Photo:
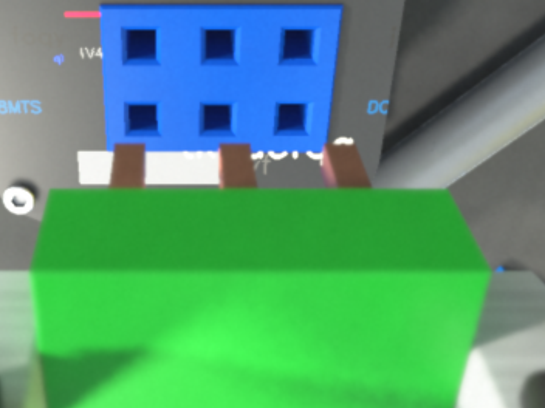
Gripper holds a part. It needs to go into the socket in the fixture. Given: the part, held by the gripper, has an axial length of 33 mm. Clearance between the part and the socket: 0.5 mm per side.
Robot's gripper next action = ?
It's lined up and straight, so guide it straight in.
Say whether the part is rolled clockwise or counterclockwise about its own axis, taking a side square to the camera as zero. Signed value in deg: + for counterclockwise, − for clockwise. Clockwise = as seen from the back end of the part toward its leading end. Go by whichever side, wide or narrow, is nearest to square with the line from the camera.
-7.6
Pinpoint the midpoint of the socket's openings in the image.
(219, 83)
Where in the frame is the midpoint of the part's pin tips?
(231, 201)
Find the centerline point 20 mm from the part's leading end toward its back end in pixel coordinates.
(243, 302)
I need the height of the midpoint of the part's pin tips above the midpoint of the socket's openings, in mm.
36.5
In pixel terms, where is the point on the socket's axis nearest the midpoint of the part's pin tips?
(232, 201)
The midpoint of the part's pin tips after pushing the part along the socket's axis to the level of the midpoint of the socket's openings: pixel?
(218, 83)
